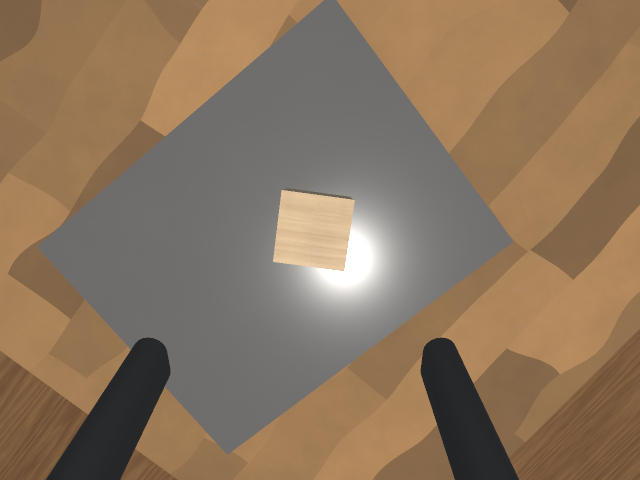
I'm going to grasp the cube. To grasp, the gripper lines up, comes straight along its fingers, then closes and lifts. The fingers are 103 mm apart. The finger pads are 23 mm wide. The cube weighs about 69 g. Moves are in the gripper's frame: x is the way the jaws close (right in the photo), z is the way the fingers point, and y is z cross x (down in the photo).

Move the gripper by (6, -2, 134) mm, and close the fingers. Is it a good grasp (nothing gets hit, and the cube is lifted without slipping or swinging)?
Yes
